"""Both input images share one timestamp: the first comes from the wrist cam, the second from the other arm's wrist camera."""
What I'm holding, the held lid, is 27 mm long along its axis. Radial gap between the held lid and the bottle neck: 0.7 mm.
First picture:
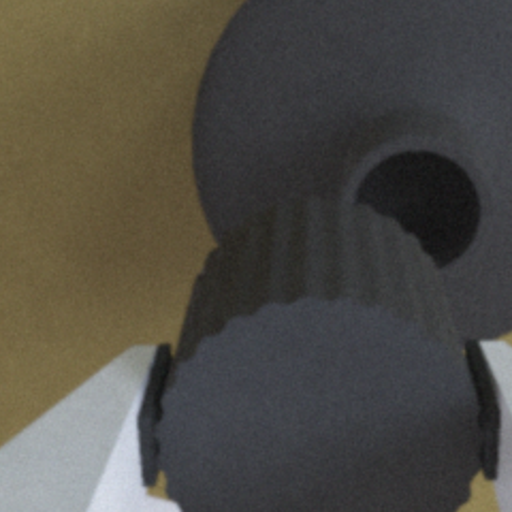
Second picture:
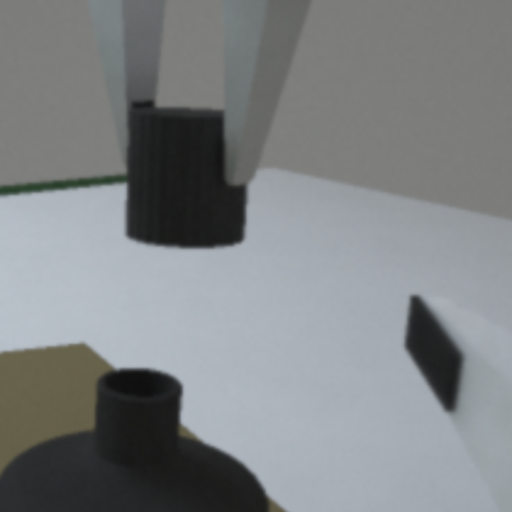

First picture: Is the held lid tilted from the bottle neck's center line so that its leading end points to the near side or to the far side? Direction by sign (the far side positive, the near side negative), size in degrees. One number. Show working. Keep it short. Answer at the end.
Leading end at [319, 322]
20 mm back along its center line: [320, 409]
If it were straight, that would be at [308, 409]
The difference has a component of 0.2 px to the far side
At about 10.25 px/mm, that's 0.2 / 10.25 = 0.0 mm
Its tail end leans asin(0.0 / 20) = 0° that way
=> 0
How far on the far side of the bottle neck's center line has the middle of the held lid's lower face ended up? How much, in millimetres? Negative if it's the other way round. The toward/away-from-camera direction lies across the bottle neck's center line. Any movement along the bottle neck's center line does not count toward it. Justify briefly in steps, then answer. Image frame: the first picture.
The first picture: leading end at [319, 322], bottle neck at [416, 213]
The second picture: leading end at [185, 236], bottle neck at [140, 383]
Let g be the gap along the axis, d the offset away from the first picture's camera, and s the offset to the right in the first picture
s ≈ -11.3 mm
In the first picture it looks 10.0 mm out along the axis: 0.29 g + 0.95 d + 0.12 s = 10.0
In the second picture it looks 33.4 mm out along the axis: 0.92 g + 0.27 d + 0.27 s = 33.4
Solving: g = 39.7 mm, d = -0.2 mm
=> -0.2
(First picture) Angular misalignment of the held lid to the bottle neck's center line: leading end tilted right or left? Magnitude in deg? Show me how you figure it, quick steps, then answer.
Leading end at [319, 322]
20 mm back along its center line: [320, 409]
If it were straight, that would be at [308, 409]
The difference has a component of 12.0 px right
At about 11.47 px/mm, that's 12.0 / 11.47 = 1.0 mm
Its tail end leans asin(1.0 / 20) = 3° that way, so its leading end points left
=> 3° left
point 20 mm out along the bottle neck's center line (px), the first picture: [421, 262]
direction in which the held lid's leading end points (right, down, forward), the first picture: [-0.06, -0.41, 0.91]
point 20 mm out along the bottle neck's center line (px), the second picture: [145, 305]
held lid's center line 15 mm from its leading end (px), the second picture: [187, 168]
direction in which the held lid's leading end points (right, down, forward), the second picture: [-0.04, 0.96, 0.28]
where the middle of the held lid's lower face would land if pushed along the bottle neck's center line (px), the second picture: [172, 398]
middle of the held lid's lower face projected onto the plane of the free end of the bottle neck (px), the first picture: [333, 210]
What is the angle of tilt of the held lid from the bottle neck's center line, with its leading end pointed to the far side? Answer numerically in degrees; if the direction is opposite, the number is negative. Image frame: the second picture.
-2
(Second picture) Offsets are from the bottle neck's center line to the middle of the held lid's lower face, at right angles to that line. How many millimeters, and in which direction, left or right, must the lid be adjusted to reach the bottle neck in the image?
8.0 mm, left
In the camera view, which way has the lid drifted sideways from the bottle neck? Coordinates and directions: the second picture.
To the right
